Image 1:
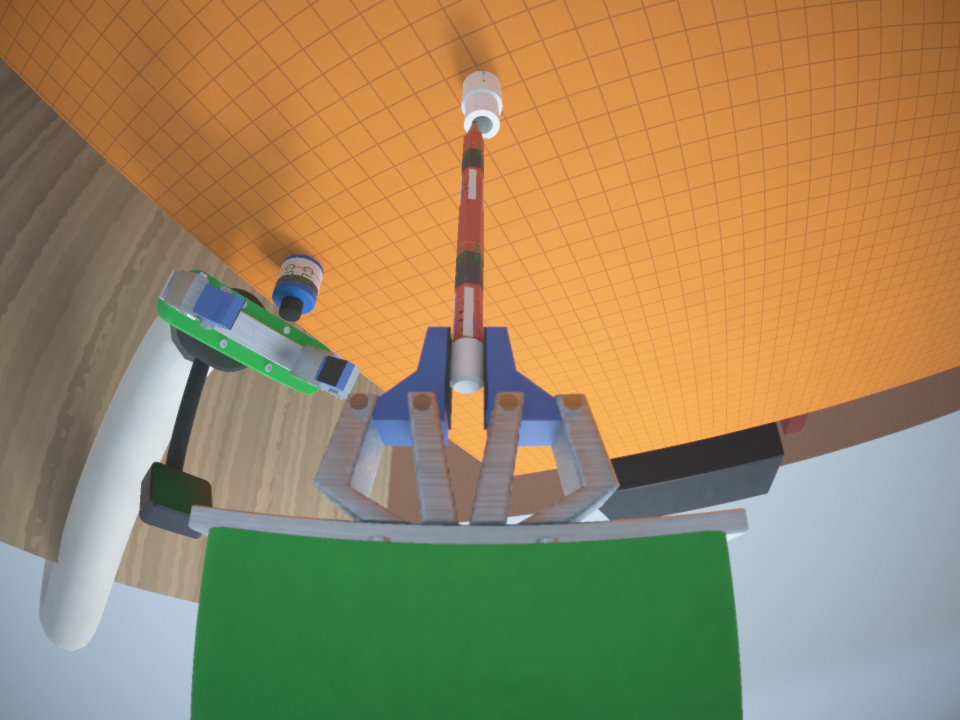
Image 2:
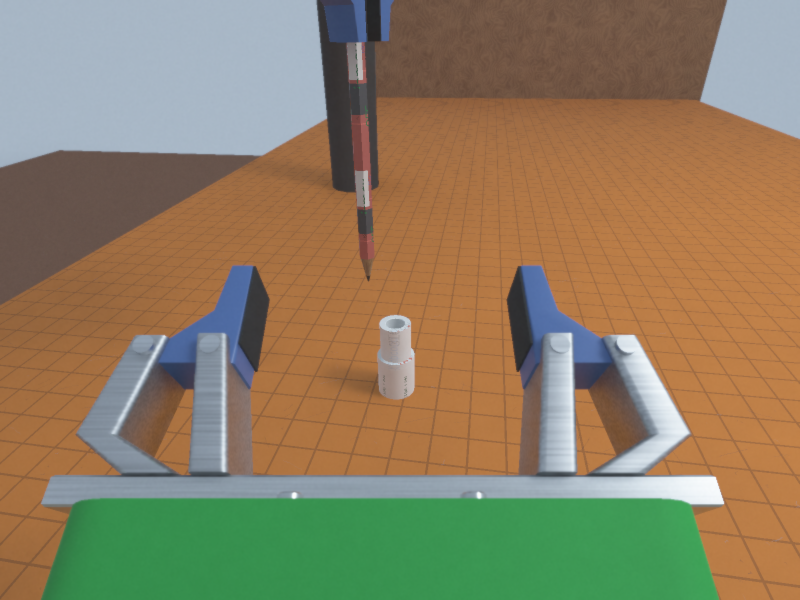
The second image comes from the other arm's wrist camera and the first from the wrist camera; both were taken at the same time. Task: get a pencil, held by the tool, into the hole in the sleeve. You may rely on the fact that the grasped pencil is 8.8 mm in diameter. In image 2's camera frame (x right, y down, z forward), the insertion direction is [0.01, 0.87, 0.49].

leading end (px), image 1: (474, 121)
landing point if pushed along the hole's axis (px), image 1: (475, 98)
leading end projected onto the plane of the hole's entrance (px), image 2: (370, 317)
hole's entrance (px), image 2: (395, 323)
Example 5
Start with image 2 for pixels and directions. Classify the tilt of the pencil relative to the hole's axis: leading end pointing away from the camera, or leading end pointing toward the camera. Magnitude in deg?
0°
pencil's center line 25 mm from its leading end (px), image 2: (366, 239)
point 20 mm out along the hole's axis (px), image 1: (482, 145)
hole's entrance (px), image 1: (481, 125)
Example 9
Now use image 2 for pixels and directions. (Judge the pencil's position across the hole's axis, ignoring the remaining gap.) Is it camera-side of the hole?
No.
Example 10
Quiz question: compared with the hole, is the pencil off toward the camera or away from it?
Away from it
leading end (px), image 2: (368, 280)
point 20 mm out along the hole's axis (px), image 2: (394, 292)
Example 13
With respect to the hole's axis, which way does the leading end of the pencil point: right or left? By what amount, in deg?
0°
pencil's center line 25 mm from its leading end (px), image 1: (473, 150)
